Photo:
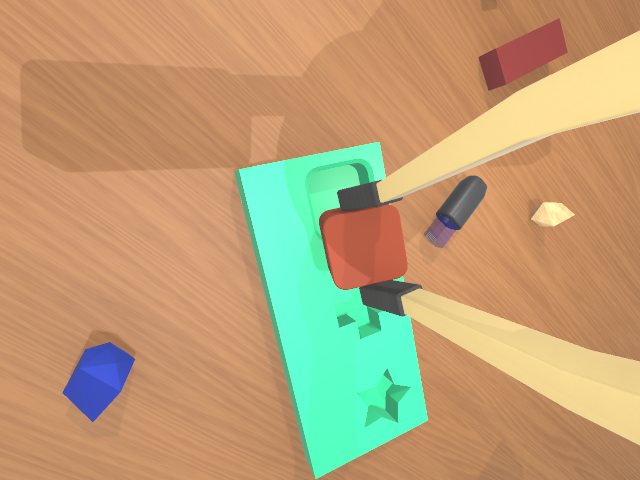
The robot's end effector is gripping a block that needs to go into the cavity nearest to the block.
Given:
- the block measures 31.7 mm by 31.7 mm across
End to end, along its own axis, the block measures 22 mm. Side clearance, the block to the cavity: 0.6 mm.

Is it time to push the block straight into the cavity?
No. Tilt the block's back end 7° up in the image and 16° away from the camera, pivoting on its leading end. Move the block 17.4 mm up in the image and 3.3 mm toward the camera. Then push it straight in.
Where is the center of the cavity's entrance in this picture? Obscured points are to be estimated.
[344, 200]
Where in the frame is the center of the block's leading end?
[356, 238]
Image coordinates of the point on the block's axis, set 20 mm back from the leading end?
[365, 247]
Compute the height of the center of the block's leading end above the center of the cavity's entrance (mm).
10.4 mm
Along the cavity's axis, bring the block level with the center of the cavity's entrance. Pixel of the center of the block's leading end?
[346, 236]
